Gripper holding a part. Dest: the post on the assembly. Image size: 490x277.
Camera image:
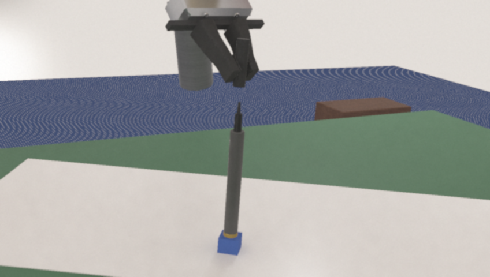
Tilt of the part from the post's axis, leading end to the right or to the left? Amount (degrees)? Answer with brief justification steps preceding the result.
Leading end at [238, 86]
30 mm back along its center line: [242, 52]
If it were straight, that would be at [241, 52]
The difference has a component of 1.1 px to the right
At about 1.16 px/mm, that's 1.1 / 1.16 = 0.9 mm
Its tail end leans asin(0.9 / 30) = 2° that way, so its leading end points to the left
Final answer: left, 2°
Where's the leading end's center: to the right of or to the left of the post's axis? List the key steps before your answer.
Leading end at [238, 86], post at [239, 102]
Gap along the axis ≈ 13.8 mm
Pushed straight on, it lands at [237, 101]
Its miss has a component of 1.8 px to the left
Scale that way ≈ 1.14 px/mm
Offset = 1.8 / 1.14 = 1.6 mm
Final answer: left
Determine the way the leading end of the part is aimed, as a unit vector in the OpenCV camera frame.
[-0.10, 0.96, 0.26]
